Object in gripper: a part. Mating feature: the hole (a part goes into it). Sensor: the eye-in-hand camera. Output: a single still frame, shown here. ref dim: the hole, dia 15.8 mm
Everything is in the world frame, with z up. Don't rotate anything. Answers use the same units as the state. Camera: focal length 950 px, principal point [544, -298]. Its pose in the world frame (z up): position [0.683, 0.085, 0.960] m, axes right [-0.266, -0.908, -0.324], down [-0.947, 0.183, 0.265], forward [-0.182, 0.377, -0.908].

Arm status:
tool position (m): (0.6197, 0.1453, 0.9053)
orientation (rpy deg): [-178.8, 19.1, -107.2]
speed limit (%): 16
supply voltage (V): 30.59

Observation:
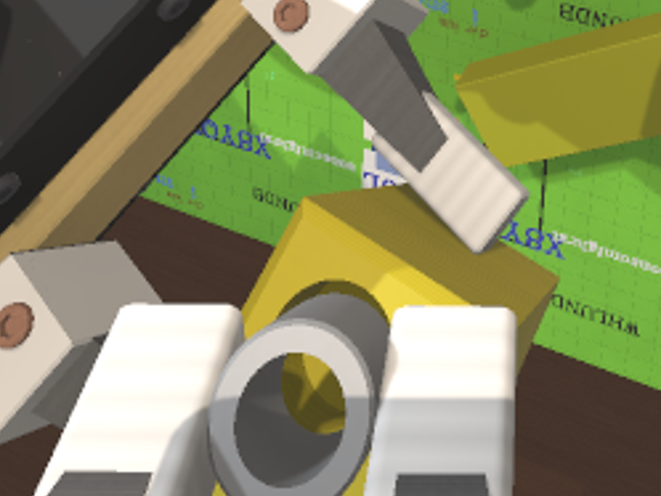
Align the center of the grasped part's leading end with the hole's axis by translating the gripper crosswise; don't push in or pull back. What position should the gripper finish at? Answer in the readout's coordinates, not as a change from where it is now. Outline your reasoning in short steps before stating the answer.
Now at (0.6197, 0.1453, 0.9053)
Move by (-0.0008, 0.0080, 0.0039)
x: 0.6197 - 0.0008 = 0.6189
y: 0.1453 + 0.0080 = 0.1533
z: 0.9053 + 0.0039 = 0.9092
So: (0.6189, 0.1533, 0.9092)
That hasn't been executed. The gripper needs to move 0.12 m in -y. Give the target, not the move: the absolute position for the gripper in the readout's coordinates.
(0.6197, 0.0253, 0.9053)
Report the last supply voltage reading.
30.59 V
